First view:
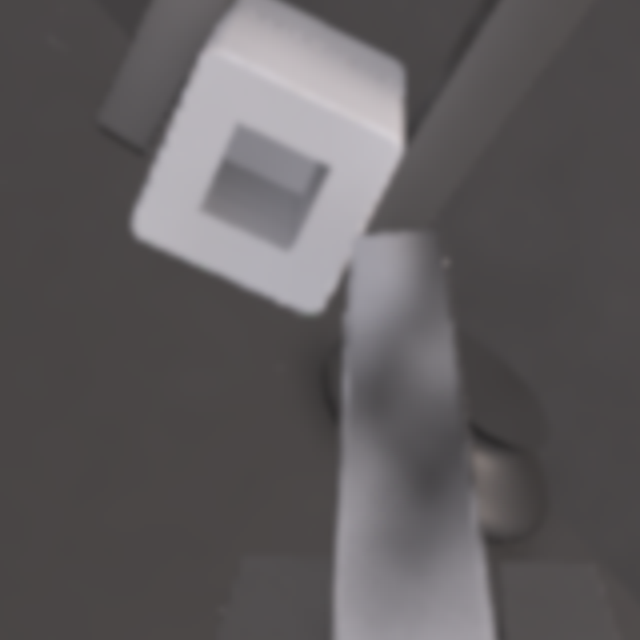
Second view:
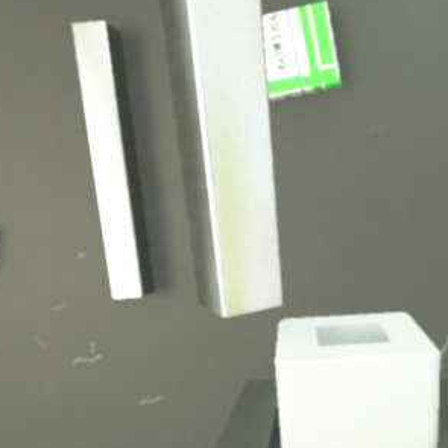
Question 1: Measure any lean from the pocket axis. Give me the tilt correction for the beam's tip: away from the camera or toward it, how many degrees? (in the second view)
Toward the camera, 2°

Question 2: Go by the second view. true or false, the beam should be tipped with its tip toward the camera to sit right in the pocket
true

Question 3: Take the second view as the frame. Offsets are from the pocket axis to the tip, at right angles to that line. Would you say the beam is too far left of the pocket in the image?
Yes

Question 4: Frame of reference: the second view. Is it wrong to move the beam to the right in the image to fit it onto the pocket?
No
